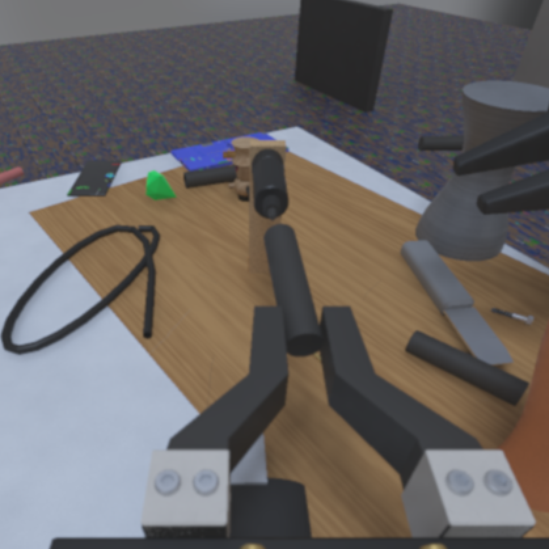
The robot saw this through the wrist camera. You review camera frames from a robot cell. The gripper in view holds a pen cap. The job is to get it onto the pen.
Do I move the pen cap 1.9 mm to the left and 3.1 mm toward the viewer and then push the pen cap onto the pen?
Not yet. That move goes the wrong way. Swing the pen cap's rear end 4° to the left and 8° toward the viewer, pivoting on its leading end. Shift the pen cap 1.9 mm to the left and 3.1 mm away from the viewer. Then guide it straight on.
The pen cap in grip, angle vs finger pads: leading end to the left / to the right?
Left
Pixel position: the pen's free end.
[272, 218]
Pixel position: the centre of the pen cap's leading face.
[279, 236]
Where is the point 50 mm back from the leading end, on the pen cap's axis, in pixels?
[302, 337]
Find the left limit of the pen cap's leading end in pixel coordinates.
[263, 239]
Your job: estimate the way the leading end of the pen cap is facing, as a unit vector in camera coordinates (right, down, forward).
[-0.10, -0.79, 0.60]
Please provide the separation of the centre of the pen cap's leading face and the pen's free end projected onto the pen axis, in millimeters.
19.9 mm
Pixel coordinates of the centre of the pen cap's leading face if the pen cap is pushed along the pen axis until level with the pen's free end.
[276, 210]
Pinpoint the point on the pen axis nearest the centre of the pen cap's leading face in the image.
[275, 243]
